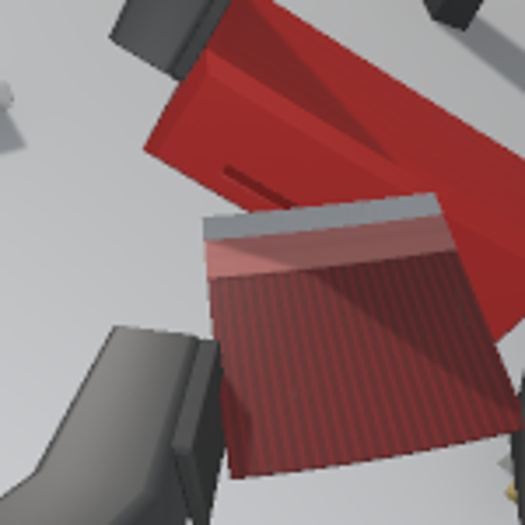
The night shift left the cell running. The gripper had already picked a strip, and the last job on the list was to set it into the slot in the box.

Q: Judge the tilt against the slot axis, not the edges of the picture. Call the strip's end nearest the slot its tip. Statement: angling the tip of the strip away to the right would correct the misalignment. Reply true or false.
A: true

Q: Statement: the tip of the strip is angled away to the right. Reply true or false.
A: false

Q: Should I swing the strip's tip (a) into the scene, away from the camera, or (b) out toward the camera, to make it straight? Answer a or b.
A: a

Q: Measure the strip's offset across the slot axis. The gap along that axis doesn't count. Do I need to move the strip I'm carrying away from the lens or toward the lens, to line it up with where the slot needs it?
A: I need to move it away from the lens.

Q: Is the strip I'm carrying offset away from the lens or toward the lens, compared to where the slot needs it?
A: It's offset toward the lens.

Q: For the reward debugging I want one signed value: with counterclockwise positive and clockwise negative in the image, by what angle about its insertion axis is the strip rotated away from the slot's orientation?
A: 32°

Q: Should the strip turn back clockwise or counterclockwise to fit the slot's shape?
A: clockwise

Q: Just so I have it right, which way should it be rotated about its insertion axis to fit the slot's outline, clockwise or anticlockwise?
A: Clockwise
